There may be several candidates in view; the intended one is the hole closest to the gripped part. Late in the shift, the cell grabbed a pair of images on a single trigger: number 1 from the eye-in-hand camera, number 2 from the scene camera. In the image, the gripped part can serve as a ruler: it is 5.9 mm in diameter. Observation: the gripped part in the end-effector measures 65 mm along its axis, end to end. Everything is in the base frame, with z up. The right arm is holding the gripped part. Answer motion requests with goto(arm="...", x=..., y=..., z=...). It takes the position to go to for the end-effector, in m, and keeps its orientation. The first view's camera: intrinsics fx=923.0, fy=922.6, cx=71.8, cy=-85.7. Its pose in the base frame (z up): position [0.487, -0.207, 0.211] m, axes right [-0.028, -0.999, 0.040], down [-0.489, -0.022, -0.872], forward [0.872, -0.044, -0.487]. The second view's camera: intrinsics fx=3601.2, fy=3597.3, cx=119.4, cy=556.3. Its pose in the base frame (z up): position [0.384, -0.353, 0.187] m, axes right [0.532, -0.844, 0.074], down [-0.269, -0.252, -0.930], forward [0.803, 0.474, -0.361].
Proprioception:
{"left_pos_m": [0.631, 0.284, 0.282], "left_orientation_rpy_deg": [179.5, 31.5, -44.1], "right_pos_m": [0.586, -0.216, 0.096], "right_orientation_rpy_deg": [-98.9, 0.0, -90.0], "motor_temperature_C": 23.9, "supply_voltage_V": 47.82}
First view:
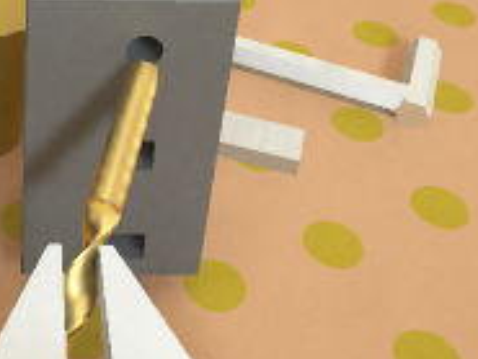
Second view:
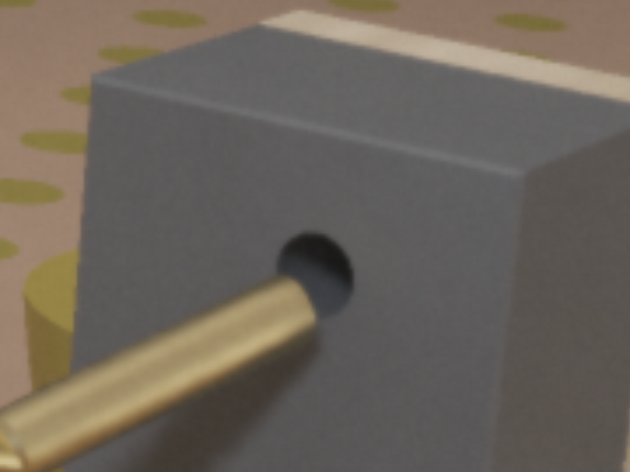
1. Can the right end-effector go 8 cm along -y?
goto(arm="right", x=0.586, y=-0.296, z=0.096)
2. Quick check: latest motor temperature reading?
23.9 C
